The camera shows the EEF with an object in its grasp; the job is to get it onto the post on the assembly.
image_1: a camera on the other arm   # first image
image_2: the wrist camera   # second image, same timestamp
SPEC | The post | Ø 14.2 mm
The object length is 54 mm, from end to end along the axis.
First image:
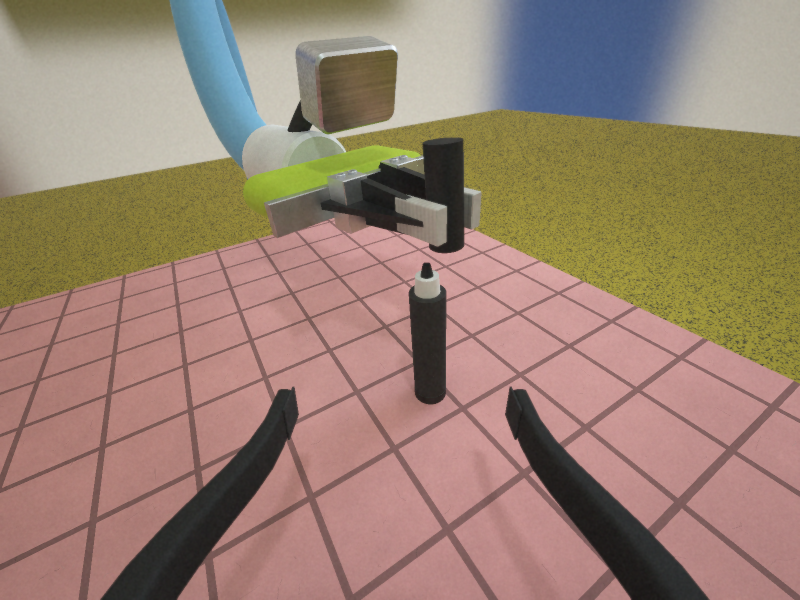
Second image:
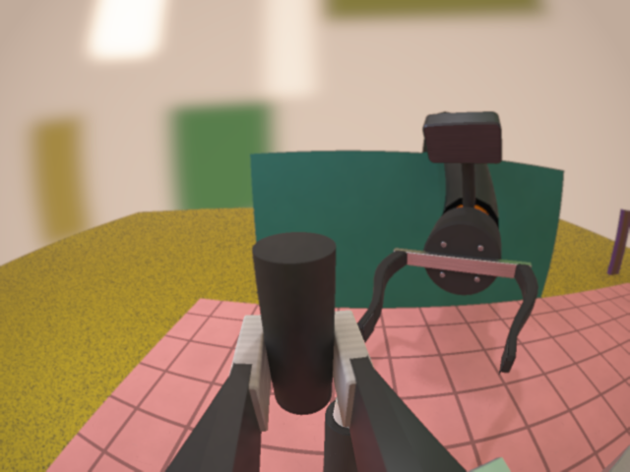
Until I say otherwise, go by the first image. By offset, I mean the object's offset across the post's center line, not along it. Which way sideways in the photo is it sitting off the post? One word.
right
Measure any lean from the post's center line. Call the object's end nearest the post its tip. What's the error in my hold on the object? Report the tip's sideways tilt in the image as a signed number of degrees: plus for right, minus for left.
2°
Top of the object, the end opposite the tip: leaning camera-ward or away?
Away
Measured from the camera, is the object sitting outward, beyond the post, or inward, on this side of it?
Outward
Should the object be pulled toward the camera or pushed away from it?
pulled
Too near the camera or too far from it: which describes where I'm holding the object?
Too far from it.
